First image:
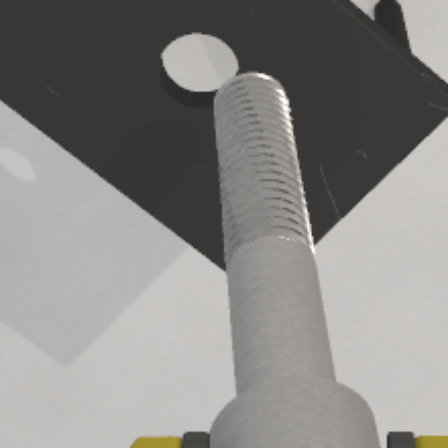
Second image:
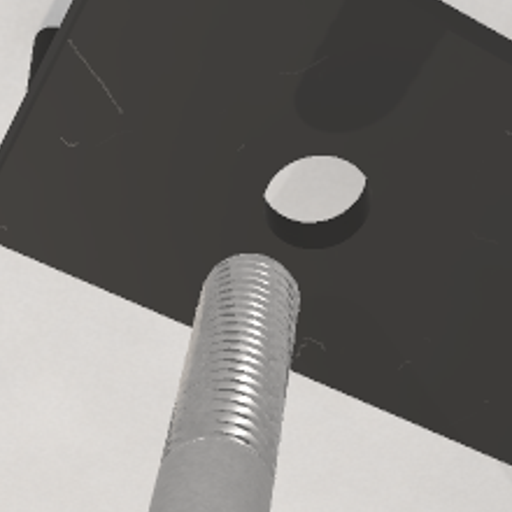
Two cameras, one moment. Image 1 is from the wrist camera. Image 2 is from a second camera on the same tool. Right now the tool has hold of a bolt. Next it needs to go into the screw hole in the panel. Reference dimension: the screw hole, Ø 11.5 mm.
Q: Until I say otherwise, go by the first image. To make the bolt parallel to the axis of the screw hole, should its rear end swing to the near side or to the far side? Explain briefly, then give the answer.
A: Tip at x=250, y=101
50 mm back along its center line: x=288, y=403
If it were straight, that would be at x=229, y=341
The difference has a component of 60.3 px to the far side
At about 9.02 px/mm, that's 60.3 / 9.02 = 6.7 mm
Its rear end leans asin(6.7 / 50) = 8° that way, so its tip points to the near side
Answer: Near side
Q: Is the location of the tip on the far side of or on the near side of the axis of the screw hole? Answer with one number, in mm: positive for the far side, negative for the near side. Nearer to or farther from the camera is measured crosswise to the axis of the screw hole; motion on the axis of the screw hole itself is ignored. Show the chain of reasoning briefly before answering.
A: The first image: tip at x=250, y=101, screw hole at x=198, y=71
The second image: tip at x=250, y=294, screw hole at x=317, y=203
Let g be the gap along the axis, d the offset away from the first image's camera, and s the offset to the right in the first image
s ≈ 7.6 mm
In the first image it looks 2.7 mm out along the axis: 0.42 g + 0.91 d - 0.05 s = 2.7
In the second image it looks 7.8 mm out along the axis: 0.55 g - 0.83 d - 0.08 s = 7.8
Solving: g = 12.0 mm, d = -2.2 mm
Answer: -2.2
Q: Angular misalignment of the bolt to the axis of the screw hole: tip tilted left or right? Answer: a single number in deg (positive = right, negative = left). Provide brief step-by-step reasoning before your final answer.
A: Tip at x=250, y=101
50 mm back along its center line: x=288, y=403
If it were straight, that would be at x=229, y=341
The difference has a component of 68.9 px right
At about 10.71 px/mm, that's 68.9 / 10.71 = 6.4 mm
Its rear end leans asin(6.4 / 50) = 7° that way, so its tip points left
Answer: -7
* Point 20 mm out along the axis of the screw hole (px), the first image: x=185, y=137
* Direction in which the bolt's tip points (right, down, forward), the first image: [-0.12, -0.45, 0.89]
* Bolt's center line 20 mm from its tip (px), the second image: x=230, y=404
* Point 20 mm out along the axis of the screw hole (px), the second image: x=333, y=320
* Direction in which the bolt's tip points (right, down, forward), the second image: [0.14, -0.63, 0.77]
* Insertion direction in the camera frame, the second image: [0.00, -0.72, 0.69]
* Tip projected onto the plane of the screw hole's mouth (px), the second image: x=246, y=227
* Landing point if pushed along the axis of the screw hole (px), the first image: x=254, y=64
